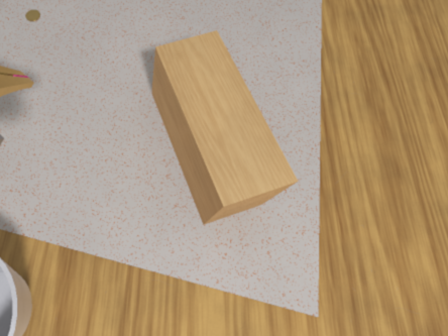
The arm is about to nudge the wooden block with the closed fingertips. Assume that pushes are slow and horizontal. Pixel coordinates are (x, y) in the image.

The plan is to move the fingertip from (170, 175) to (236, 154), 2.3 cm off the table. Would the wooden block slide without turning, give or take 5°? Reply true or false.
false
